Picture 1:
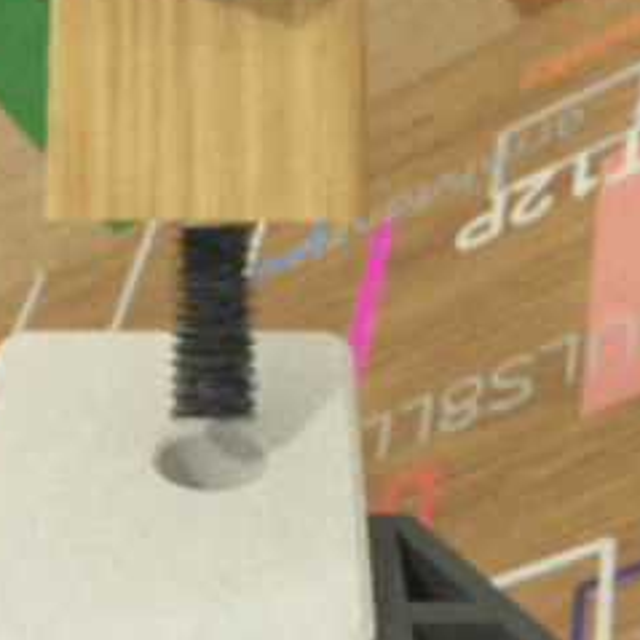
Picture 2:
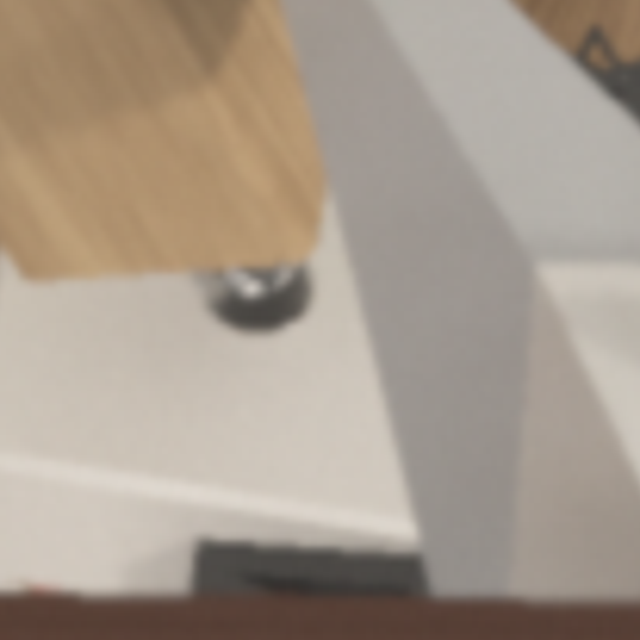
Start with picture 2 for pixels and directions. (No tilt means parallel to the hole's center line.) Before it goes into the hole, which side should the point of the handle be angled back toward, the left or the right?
It should be angled back toward the left.
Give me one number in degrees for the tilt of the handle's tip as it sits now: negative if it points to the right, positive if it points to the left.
-26°
